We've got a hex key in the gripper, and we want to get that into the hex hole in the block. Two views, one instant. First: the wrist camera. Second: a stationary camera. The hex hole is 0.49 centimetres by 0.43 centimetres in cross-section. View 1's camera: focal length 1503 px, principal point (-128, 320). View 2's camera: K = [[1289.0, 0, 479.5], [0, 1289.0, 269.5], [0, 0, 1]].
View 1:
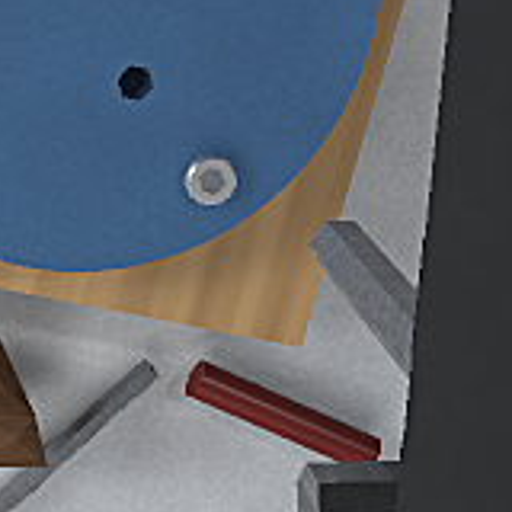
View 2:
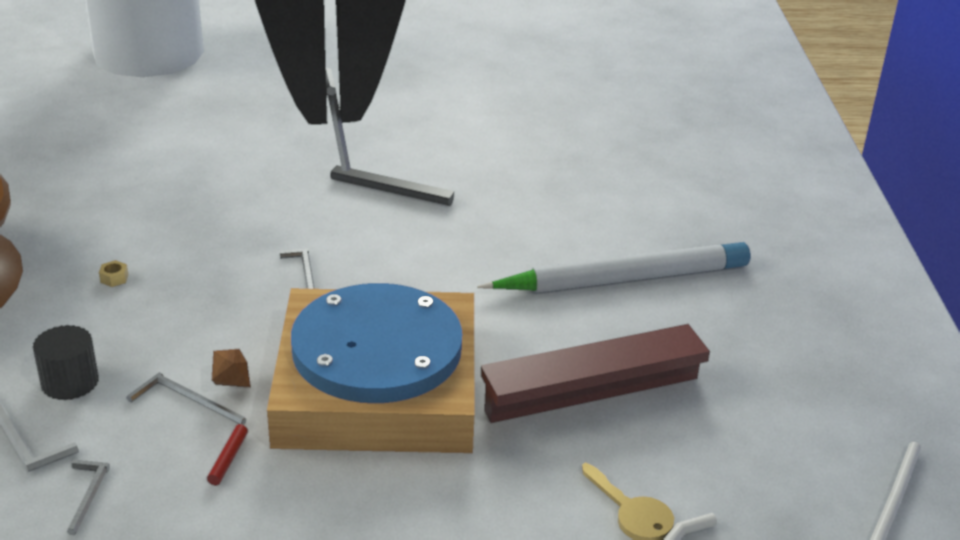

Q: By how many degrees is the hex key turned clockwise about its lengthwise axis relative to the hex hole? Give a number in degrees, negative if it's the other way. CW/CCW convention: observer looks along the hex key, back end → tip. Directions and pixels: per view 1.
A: -11.5

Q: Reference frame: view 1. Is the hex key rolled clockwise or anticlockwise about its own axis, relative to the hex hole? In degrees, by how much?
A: Anticlockwise, 11.5°

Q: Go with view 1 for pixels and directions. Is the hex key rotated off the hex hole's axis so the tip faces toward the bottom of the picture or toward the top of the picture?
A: Up

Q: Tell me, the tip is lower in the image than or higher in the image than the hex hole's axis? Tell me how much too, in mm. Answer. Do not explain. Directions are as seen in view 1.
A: 0.0 mm

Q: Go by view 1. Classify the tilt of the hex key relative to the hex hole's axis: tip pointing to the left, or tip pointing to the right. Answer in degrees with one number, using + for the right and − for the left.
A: -1.4

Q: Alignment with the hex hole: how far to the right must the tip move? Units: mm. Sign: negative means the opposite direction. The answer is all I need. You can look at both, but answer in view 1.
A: 0.2
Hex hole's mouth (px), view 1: (135, 83)
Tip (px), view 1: (335, 241)
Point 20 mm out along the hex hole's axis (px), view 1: (163, 105)
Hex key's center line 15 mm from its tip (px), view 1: (405, 324)
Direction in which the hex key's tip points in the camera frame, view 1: [-0.03, -0.41, 0.91]
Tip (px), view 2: (346, 168)
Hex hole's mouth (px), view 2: (351, 344)
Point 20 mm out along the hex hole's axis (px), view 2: (350, 308)
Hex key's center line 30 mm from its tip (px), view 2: (333, 104)
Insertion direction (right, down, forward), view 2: [-0.03, 0.82, 0.58]
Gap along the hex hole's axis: 89.5 mm
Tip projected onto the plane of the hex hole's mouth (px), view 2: (351, 344)
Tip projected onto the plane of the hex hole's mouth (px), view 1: (134, 83)
